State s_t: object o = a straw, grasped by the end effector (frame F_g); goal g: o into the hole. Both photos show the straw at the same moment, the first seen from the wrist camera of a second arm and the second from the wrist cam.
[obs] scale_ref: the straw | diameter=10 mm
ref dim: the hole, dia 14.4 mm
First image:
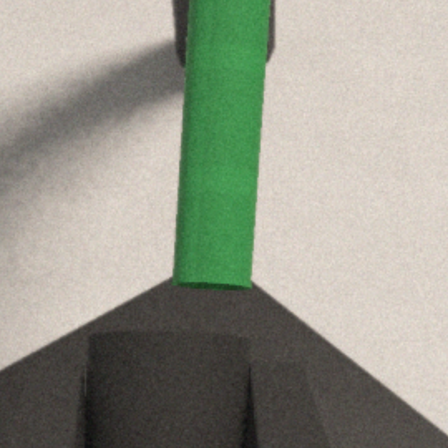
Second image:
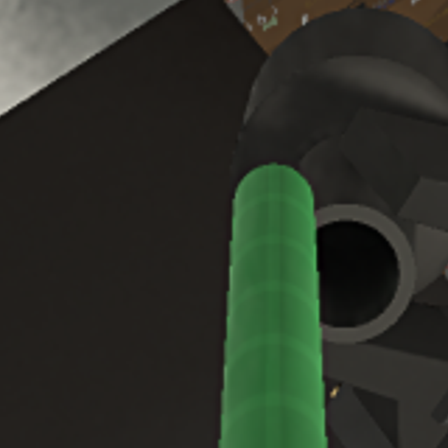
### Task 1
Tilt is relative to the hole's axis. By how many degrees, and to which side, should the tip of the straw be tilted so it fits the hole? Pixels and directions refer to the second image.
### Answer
4° to the right
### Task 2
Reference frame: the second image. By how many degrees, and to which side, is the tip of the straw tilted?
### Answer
4° to the left
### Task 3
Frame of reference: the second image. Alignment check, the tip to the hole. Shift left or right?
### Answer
right
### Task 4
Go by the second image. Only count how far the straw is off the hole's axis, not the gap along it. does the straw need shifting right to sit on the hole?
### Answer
yes
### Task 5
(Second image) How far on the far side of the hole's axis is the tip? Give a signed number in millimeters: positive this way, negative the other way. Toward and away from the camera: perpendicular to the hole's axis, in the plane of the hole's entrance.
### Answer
-10.2
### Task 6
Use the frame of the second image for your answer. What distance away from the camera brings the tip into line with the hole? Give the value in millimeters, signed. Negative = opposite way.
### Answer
10.2
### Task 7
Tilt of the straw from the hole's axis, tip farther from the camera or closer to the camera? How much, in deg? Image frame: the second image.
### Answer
farther, 1°
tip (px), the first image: (211, 286)
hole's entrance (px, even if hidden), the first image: (168, 339)
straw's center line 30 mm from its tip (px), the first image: (227, 42)
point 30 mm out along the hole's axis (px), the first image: (175, 72)
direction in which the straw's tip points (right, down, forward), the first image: [-0.06, 0.99, 0.08]
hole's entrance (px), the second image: (345, 275)
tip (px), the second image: (273, 205)
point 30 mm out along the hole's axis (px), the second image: (336, 365)
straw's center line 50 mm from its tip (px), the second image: (273, 363)
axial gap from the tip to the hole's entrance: 8.0 mm
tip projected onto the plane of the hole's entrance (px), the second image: (277, 185)
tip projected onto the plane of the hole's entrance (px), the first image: (209, 350)
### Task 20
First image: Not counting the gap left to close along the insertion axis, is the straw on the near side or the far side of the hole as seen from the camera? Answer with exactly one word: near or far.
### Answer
far
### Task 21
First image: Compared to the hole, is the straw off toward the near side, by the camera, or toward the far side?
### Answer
Toward the far side, 13.7 mm.
